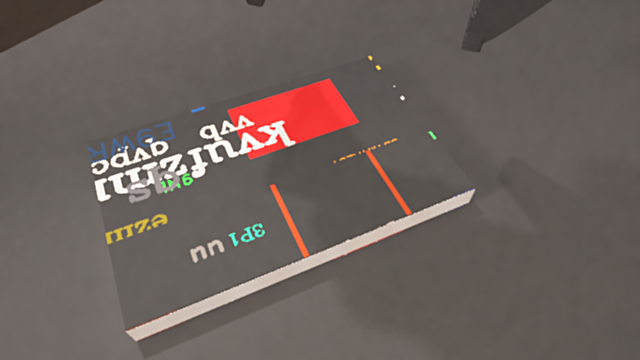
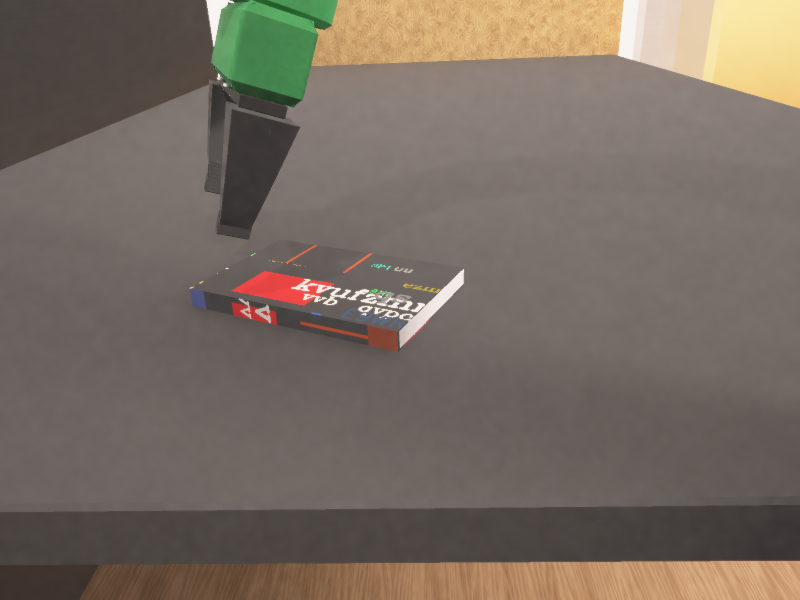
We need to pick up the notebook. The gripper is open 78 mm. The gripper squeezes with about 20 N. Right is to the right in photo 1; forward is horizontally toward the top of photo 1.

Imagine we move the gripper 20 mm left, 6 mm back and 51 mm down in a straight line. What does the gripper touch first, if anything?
The notebook
